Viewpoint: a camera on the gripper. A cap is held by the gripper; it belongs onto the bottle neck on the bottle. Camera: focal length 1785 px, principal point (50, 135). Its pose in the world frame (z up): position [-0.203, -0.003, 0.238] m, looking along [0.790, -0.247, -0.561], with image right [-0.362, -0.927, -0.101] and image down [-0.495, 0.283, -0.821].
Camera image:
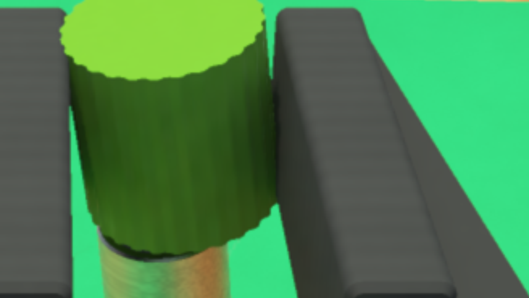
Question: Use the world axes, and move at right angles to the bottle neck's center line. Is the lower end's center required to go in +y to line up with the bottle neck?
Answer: Yes

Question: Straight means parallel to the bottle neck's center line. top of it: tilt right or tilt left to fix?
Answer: right

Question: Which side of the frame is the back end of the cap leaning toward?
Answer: Left

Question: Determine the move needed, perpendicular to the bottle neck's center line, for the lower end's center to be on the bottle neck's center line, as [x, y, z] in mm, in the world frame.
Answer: [0.0, 2.0, 0.0]

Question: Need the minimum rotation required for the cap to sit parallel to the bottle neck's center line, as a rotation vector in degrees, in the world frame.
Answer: [2, -1, 0]

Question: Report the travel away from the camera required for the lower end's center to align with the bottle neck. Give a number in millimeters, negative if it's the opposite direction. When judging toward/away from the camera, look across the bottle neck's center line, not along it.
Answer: -0.7

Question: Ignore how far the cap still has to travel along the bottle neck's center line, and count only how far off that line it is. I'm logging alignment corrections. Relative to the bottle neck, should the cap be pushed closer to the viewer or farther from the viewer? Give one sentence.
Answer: It should be pushed closer to the viewer.

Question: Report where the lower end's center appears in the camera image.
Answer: (182, 193)

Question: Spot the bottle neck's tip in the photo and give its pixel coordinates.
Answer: (161, 220)

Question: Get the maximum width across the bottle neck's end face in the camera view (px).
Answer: 130 px

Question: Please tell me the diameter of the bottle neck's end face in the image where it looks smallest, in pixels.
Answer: 78 px

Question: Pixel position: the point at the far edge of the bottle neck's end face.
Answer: (158, 182)

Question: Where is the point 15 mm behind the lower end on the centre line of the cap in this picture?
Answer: (162, 32)

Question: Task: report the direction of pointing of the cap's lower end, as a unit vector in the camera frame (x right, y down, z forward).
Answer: [0.14, 0.82, 0.56]

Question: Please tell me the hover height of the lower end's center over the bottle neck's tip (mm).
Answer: 1.9 mm

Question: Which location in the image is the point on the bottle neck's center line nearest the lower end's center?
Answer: (159, 201)

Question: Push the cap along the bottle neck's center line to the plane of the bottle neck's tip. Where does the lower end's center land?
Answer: (184, 212)
